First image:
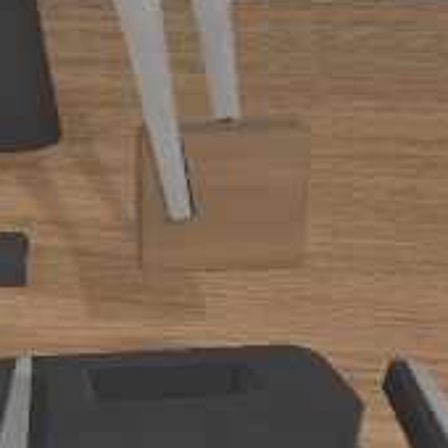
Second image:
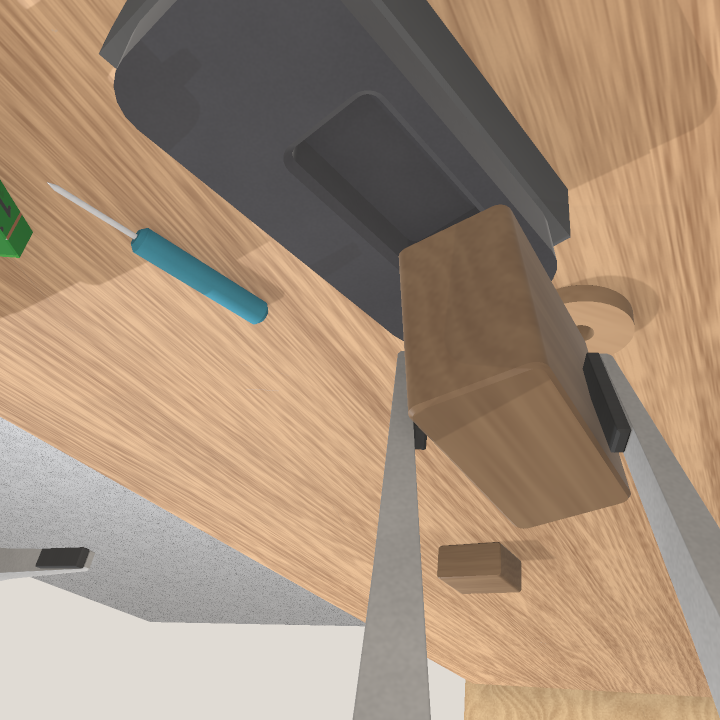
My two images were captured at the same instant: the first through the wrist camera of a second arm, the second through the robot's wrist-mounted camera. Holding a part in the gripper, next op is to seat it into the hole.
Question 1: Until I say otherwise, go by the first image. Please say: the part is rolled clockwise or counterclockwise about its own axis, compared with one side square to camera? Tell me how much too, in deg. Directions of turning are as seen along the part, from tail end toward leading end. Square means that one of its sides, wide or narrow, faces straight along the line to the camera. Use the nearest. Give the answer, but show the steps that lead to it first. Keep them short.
Across its leading end, its midline runs from (139, 262) to (293, 257)
Square to the camera, that would run from (140, 259) to (294, 260)
So it's rolled about 7° counterclockwise
Answer: 7° counterclockwise

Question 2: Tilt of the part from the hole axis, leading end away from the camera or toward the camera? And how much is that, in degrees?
2° toward

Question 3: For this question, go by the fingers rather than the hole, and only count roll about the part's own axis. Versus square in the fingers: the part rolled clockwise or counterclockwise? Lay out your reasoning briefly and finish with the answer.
Across its leading end, its midline runs from (139, 262) to (293, 257)
Square in the fingers, that would run from (149, 251) to (289, 269)
So it's rolled about 32° counterclockwise
Answer: Counterclockwise

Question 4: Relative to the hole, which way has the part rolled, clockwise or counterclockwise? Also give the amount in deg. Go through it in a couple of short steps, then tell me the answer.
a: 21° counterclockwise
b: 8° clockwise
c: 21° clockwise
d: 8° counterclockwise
Across its leading end, its midline runs from (139, 262) to (293, 257)
Matched to the hole, that would run from (141, 265) to (290, 254)
So it's rolled about 8° clockwise
Answer: b

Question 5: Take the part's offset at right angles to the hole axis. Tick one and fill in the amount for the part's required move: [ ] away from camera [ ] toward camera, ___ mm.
Toward camera, 18.5 mm

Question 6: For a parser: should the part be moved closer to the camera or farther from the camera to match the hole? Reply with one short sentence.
It should be moved closer to the camera.

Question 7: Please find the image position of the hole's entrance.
(170, 376)

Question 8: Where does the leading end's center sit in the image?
(215, 260)

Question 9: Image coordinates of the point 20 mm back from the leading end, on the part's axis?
(217, 196)

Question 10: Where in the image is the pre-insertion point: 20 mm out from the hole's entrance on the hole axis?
(173, 317)

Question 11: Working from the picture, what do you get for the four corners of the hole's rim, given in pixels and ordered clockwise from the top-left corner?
(86, 363), (237, 356), (261, 390), (96, 399)

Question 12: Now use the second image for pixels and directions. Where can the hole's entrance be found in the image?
(395, 196)

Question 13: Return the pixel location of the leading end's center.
(498, 302)

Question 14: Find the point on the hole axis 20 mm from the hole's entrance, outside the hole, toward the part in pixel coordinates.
(397, 252)

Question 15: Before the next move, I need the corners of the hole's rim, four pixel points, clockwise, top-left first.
(286, 158), (369, 93), (494, 231), (415, 276)

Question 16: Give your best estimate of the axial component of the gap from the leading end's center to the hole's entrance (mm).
32.8

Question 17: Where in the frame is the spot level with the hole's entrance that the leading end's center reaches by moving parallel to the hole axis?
(482, 205)

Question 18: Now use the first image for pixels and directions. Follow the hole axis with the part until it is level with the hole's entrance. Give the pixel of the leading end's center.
(208, 355)
